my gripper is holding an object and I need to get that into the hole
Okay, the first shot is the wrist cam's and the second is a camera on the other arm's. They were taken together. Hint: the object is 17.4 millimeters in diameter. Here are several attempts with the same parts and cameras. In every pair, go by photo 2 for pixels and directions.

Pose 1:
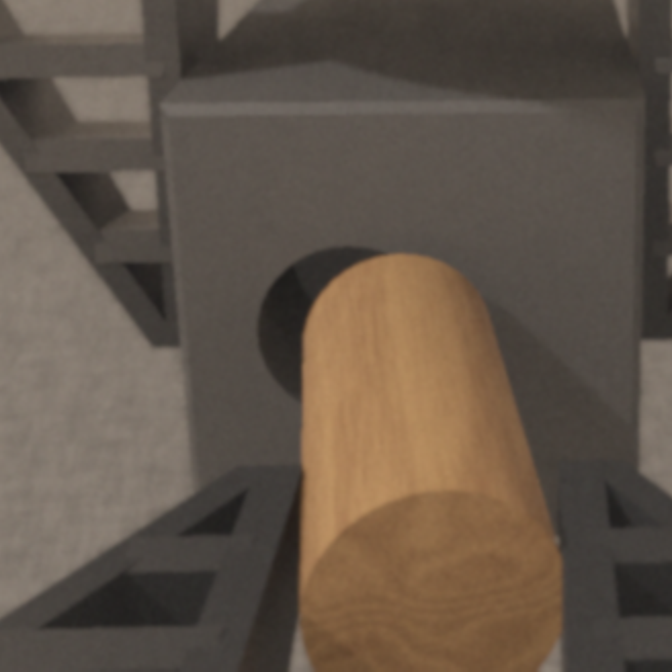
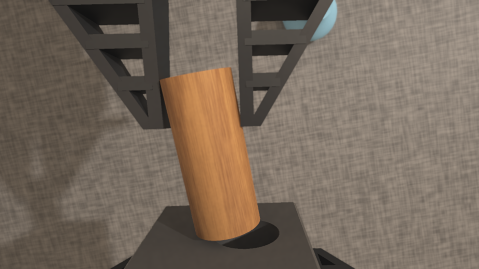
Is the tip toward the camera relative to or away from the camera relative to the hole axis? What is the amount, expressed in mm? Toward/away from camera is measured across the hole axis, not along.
Toward, 0.2 mm
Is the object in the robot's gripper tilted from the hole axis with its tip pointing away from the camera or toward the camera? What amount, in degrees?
Away, 0.2°
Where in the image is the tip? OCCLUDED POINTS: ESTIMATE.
[228, 224]
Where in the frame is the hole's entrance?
[246, 232]
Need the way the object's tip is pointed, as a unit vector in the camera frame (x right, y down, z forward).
[0.18, 0.96, 0.21]

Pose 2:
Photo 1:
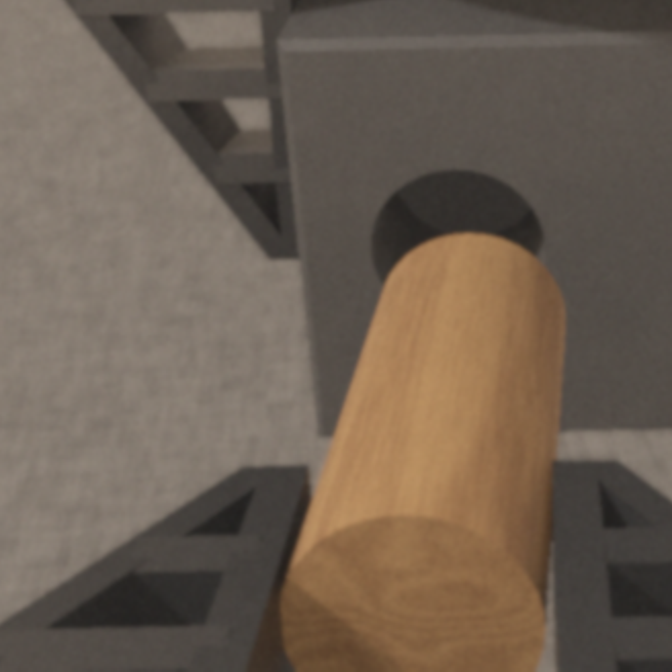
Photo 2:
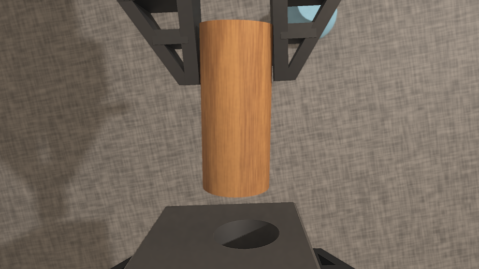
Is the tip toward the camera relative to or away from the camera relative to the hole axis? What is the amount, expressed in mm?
Away, 0.2 mm
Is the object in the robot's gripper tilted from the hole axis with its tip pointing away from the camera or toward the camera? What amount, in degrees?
Away, 1.7°
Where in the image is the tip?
[236, 185]
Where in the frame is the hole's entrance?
[246, 232]
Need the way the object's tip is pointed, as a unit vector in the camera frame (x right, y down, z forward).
[-0.02, 0.97, 0.22]
